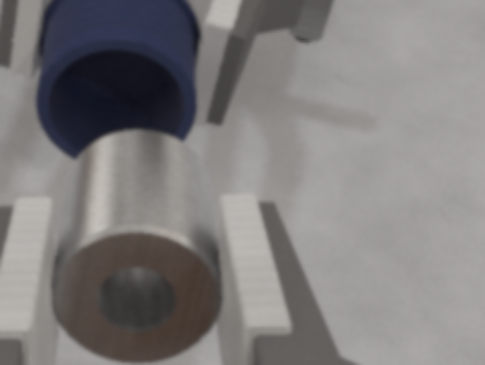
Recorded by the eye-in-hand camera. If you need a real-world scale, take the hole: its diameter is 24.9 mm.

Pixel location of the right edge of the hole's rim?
(184, 110)

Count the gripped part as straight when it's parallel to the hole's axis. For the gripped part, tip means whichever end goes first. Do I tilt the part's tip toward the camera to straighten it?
Yes.

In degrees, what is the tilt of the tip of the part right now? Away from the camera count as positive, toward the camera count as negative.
+8°

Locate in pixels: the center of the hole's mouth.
(116, 107)

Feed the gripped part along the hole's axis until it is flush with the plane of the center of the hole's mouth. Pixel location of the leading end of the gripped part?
(140, 105)

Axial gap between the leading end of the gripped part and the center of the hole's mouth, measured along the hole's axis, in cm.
2.6 cm

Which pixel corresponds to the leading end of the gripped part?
(139, 195)

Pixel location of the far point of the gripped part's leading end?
(136, 256)

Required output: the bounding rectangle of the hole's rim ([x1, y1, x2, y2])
[48, 49, 184, 161]

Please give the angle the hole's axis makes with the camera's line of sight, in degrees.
35°

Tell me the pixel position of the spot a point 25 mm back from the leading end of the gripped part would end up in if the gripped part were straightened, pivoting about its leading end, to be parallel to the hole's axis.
(136, 305)

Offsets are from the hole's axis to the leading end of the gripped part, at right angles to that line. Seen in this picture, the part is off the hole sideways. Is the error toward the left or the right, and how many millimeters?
Toward the right, 4 mm

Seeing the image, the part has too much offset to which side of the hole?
The right
